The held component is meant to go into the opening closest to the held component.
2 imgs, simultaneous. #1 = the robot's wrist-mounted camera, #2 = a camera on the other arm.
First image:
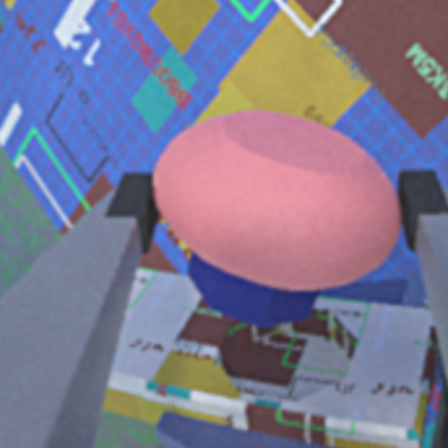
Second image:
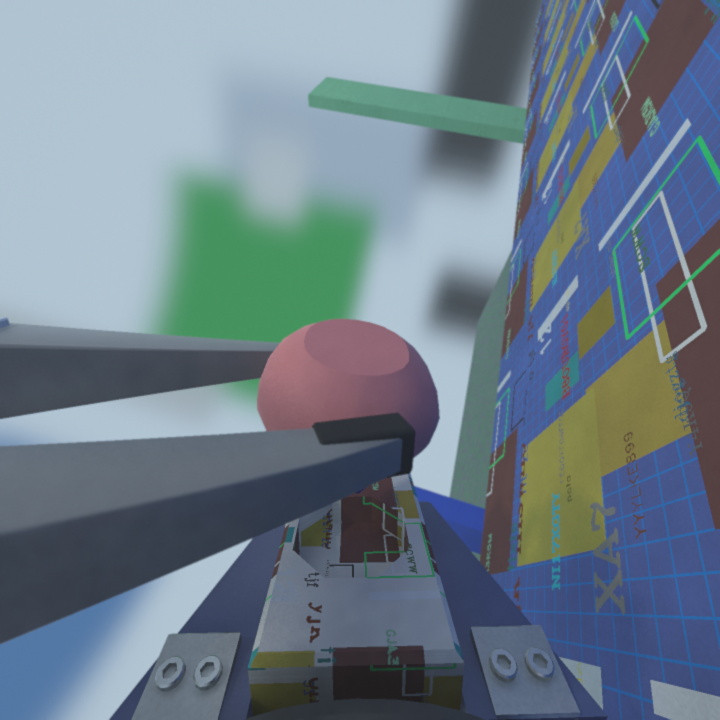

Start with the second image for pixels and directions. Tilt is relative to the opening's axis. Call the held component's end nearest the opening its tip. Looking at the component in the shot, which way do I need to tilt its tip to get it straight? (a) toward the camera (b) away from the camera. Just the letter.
a
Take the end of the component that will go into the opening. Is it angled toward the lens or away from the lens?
Away from the lens
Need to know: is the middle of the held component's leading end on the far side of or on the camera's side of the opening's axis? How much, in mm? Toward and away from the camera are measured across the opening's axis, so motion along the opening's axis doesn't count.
5.3 mm to the far side
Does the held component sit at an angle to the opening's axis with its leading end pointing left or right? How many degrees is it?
8 deg left
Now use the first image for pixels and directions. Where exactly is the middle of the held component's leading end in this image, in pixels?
x=254, y=286
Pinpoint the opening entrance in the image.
x=286, y=349
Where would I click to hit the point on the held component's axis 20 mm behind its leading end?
x=273, y=213
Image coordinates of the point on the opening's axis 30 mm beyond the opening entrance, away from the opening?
x=278, y=255
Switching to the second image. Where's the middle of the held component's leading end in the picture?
x=339, y=454
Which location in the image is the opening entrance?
x=351, y=531
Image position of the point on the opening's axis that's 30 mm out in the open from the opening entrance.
x=350, y=440
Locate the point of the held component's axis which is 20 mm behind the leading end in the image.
x=347, y=400
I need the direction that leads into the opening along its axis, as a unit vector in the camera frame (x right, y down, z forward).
[0.01, 0.97, 0.25]
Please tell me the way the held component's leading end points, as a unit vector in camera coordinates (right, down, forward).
[-0.15, 0.86, 0.49]
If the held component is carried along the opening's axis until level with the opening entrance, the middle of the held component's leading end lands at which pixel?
x=340, y=519
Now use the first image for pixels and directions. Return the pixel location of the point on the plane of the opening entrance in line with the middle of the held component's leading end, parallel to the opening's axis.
x=262, y=355
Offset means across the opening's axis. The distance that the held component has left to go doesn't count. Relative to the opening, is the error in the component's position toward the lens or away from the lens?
Toward the lens
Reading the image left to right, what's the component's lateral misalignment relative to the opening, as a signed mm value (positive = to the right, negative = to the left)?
-6.1 mm
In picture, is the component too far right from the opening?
No
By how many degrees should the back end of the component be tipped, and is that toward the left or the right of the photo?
17°, toward the left.
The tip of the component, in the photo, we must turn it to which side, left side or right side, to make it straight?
right
